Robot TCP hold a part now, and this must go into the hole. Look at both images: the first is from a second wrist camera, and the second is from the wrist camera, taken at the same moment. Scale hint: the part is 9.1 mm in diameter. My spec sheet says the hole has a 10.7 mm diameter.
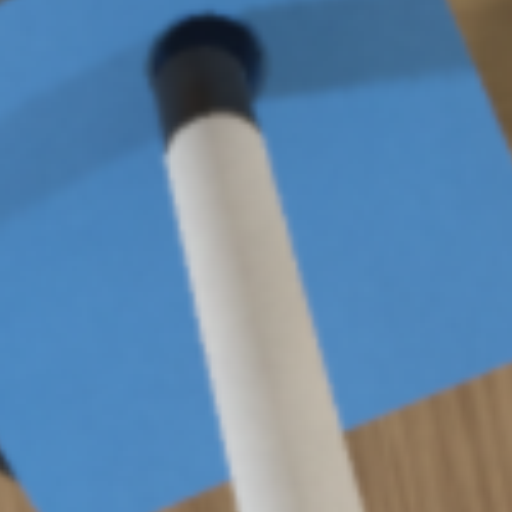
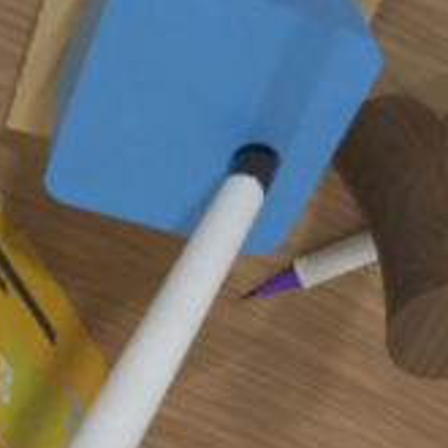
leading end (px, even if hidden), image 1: (198,80)
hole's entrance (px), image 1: (207,66)
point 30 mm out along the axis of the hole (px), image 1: (201,148)
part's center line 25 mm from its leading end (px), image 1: (233,232)
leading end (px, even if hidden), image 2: (256,167)
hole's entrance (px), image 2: (255,165)
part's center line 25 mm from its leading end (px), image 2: (227,221)
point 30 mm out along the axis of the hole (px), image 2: (269,250)
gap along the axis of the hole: 2.7 mm
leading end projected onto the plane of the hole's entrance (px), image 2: (255,160)
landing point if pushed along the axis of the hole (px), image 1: (199,74)

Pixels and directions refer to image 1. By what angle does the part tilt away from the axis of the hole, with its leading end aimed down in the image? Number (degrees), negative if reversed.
-20

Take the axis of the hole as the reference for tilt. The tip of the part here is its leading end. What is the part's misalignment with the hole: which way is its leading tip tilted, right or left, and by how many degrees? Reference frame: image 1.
Left, 7 degrees
